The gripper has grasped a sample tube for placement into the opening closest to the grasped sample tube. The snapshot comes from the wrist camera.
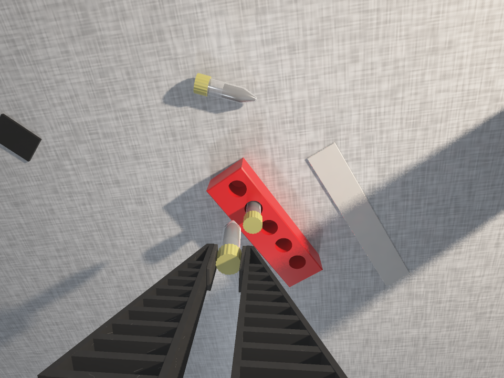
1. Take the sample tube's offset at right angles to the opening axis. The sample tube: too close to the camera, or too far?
Too far
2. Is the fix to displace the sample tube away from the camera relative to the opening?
No
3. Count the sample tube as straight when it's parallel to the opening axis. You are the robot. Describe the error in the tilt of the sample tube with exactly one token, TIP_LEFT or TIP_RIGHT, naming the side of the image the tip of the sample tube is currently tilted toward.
TIP_LEFT
